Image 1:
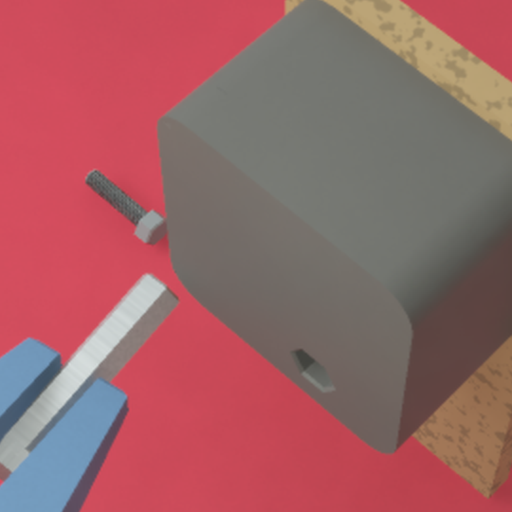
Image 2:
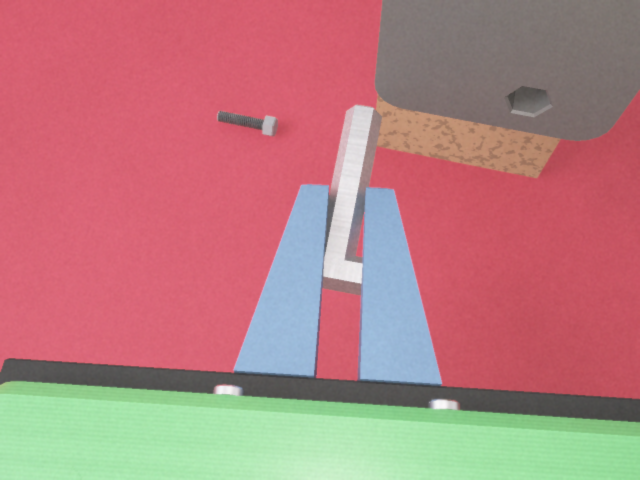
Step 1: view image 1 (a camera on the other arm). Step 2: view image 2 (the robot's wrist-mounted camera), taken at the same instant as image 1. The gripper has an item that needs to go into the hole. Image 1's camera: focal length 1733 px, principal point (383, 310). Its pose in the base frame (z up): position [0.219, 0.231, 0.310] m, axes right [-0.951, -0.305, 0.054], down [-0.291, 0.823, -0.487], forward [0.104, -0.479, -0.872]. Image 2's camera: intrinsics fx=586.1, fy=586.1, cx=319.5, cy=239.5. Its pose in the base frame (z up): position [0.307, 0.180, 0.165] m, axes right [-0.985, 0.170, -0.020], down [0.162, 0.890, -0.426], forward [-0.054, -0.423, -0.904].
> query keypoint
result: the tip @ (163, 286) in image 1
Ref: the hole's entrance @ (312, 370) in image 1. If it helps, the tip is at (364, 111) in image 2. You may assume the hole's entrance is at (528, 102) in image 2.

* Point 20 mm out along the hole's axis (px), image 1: (222, 456)
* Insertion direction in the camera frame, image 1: [0.67, -0.63, 0.39]
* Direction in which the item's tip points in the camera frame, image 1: [0.63, -0.75, 0.21]
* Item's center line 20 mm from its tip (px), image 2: (348, 195)
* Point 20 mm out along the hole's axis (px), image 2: (517, 185)
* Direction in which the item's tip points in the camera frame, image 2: [0.20, -0.96, 0.20]
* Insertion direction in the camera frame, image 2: [0.25, -0.88, 0.41]
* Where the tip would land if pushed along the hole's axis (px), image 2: (365, 108)
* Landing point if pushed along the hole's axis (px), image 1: (167, 283)

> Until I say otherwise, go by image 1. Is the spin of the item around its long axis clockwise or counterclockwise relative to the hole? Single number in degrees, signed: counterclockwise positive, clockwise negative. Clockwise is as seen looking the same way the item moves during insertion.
0

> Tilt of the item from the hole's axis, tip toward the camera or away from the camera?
Toward

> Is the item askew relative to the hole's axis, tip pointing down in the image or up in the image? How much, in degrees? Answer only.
7° up

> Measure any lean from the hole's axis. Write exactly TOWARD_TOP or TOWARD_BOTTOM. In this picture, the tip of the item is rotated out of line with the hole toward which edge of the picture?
TOWARD_TOP

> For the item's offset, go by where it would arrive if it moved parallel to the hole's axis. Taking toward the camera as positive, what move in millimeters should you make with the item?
23.2 mm
